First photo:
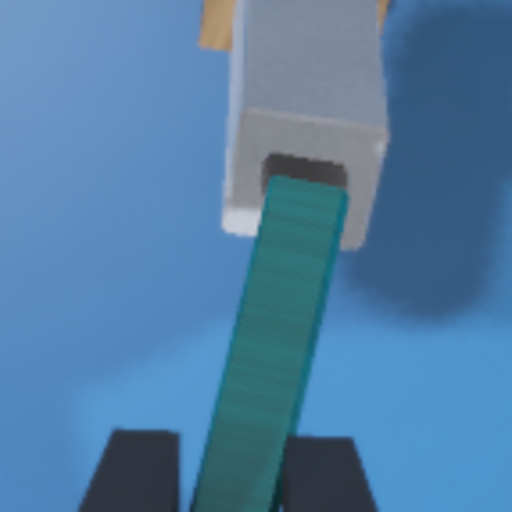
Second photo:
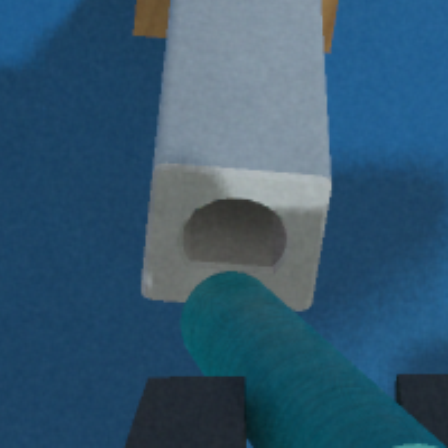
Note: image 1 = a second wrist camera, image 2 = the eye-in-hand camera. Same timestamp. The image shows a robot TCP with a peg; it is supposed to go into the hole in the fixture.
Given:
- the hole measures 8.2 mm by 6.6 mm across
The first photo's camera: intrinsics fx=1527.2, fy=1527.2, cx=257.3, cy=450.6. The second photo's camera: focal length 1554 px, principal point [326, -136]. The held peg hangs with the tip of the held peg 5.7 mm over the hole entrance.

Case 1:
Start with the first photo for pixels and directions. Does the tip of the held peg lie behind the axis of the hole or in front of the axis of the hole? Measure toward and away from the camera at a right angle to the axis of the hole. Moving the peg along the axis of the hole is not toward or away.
In front

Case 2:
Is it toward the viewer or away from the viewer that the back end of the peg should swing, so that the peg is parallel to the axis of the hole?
Toward

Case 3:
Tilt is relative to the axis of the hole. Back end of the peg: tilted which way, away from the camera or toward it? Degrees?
Away from the camera, 32°

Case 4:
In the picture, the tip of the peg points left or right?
right

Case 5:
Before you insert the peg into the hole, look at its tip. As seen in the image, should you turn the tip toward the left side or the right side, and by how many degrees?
The left side, 13 degrees

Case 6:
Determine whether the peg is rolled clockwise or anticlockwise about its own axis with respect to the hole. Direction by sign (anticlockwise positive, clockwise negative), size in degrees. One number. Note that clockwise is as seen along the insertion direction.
7

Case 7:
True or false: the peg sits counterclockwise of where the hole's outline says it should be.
True.
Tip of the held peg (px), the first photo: [309, 192]
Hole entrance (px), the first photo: [303, 183]
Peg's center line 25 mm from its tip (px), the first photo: [246, 455]
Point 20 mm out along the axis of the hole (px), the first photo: [305, 313]
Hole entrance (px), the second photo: [234, 242]
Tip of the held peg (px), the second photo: [229, 321]
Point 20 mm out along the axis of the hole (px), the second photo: [228, 445]
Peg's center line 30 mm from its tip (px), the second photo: [316, 420]
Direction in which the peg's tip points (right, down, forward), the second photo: [-0.22, 0.10, 0.97]
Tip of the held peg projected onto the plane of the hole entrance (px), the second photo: [231, 269]
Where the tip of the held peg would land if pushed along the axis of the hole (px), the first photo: [308, 158]

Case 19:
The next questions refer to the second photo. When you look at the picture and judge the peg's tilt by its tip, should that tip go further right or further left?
The tip should go further right.

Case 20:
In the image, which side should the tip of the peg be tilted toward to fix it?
Right
